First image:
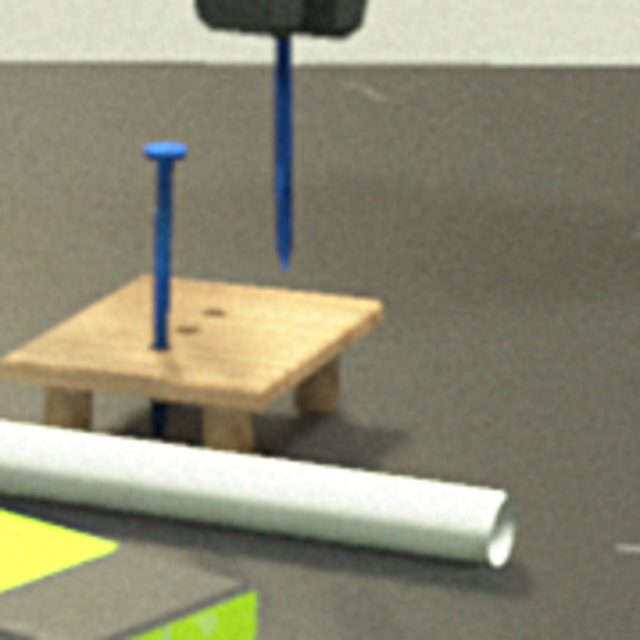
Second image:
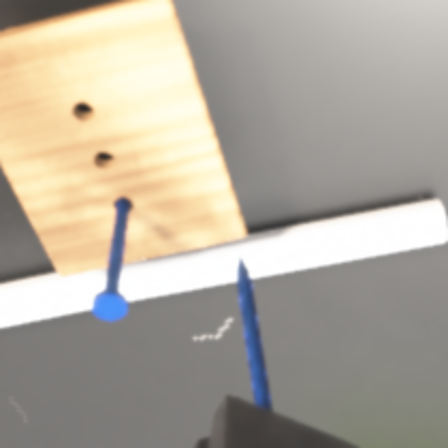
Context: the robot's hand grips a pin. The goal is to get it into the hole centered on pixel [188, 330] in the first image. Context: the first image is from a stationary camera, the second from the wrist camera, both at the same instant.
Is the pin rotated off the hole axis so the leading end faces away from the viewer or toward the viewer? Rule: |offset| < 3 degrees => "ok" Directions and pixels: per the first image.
Away
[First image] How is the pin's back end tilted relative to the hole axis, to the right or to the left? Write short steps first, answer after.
Leading end at (284, 271)
20 mm back along its center line: (283, 93)
If it were straight, that would be at (290, 81)
The difference has a component of 7.3 px to the left
At about 9.83 px/mm, that's 7.3 / 9.83 = 0.7 mm
Its back end leans asin(0.7 / 20) = 2° that way, so its leading end points to the right
Final answer: Left
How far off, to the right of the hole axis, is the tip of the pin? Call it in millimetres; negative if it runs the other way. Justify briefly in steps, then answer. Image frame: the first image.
Leading end at (284, 271), hole at (188, 330)
Gap along the axis ≈ 11.2 mm
Pushed straight in, it lands at (281, 375)
Its miss has a component of 94.6 px to the right
Scale that way ≈ 9.5 px/mm
Offset = 94.6 / 9.5 = 10.0 mm
Final answer: 10.0
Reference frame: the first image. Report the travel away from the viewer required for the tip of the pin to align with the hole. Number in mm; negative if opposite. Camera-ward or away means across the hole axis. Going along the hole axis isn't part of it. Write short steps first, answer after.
The first image: leading end at (284, 271), hole at (188, 330)
The second image: leading end at (240, 255), hole at (104, 160)
Let g be the gap along the axis, d the offset away from the first image's camera, and s the offset to the right in the first image
s ≈ 10.0 mm
In the first image it looks 6.2 mm out along the axis: 0.96 g + 0.27 d = 6.2
In the second image it looks 19.5 mm across the axis (right is positive): -0.77 d + 0.64 s = 19.5
Solving: g = 11.2 mm, d = -17.0 mm
Final answer: 17.0
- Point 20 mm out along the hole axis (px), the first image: (192, 149)
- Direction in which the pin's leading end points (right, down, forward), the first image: [-0.03, 0.94, 0.34]
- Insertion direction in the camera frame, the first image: [-0.04, 0.99, 0.14]
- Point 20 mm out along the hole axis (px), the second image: (87, 251)
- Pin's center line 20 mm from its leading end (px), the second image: (260, 383)
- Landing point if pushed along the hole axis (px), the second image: (237, 207)
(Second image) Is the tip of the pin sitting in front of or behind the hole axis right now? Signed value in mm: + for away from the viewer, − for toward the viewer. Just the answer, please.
6.2
